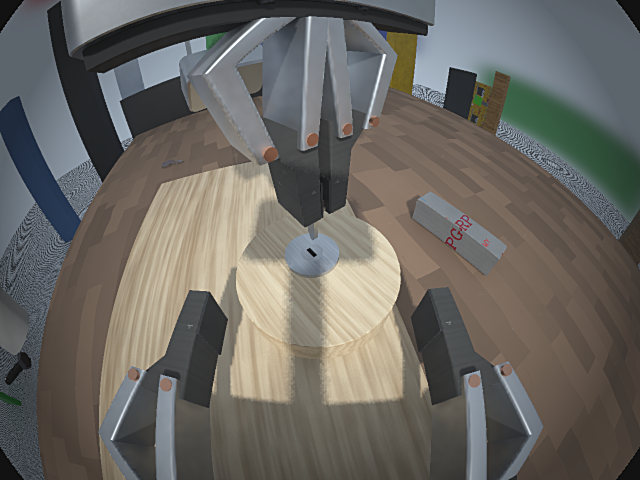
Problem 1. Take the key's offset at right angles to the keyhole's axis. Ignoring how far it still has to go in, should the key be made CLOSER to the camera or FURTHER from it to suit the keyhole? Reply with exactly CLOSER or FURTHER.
CLOSER
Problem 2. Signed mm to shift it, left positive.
1.4 mm
